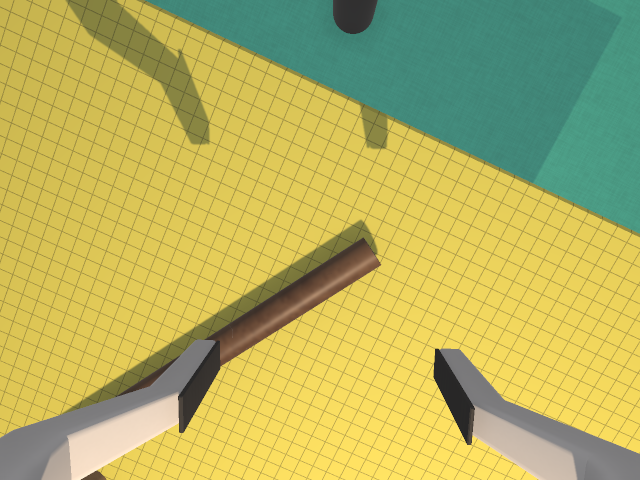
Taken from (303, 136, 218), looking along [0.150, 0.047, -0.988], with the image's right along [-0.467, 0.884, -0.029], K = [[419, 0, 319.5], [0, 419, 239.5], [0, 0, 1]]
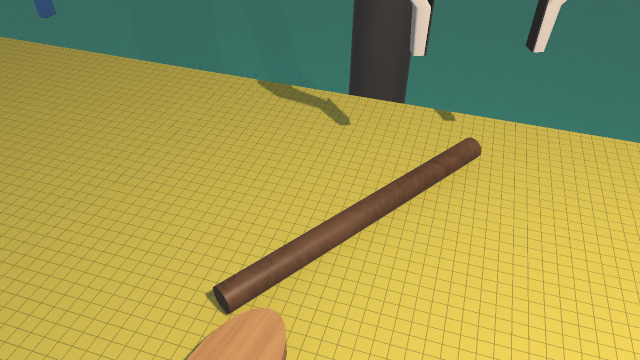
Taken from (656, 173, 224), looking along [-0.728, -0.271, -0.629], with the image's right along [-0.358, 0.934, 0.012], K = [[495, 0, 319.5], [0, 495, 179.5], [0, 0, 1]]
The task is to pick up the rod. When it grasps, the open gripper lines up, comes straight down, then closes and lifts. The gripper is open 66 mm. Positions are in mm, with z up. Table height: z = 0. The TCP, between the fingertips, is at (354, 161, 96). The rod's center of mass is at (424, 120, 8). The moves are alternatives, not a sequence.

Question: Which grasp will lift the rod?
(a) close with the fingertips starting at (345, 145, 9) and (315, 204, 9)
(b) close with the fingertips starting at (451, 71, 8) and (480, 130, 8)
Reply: (b)
